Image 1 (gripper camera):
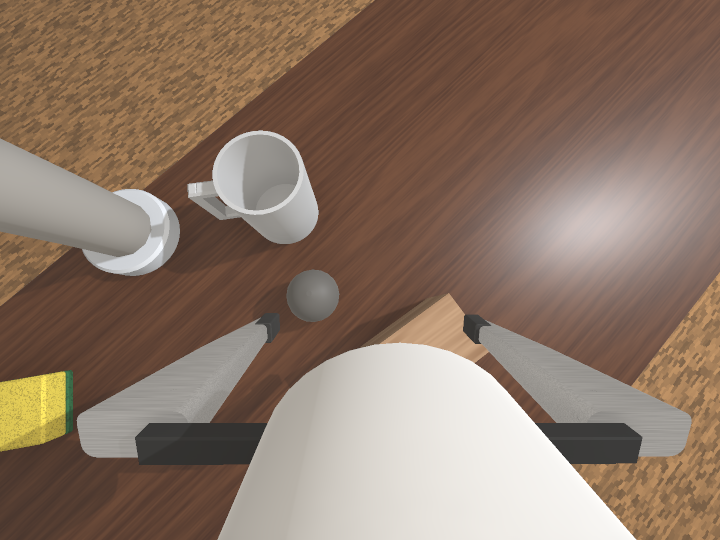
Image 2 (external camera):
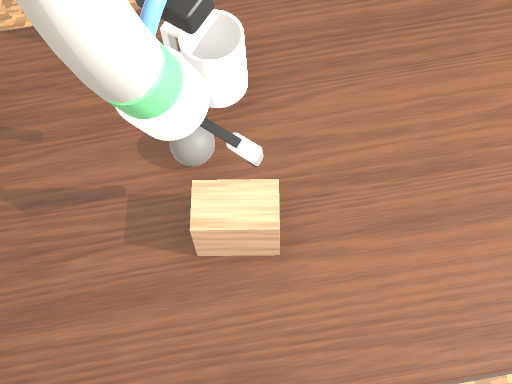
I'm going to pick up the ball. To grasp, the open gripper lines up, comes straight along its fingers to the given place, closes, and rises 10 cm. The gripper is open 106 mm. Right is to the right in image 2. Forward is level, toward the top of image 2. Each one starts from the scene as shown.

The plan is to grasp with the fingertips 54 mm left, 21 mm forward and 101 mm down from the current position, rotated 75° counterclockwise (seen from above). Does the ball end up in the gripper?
No

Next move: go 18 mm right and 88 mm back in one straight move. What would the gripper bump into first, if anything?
Nothing

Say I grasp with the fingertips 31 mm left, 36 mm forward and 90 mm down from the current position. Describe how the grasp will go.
It slips out of the fingers as they lift.

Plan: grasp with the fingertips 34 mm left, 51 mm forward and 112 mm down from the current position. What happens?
It's held firmly, and lifts cleanly.

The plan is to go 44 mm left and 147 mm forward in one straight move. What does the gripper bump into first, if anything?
Nothing
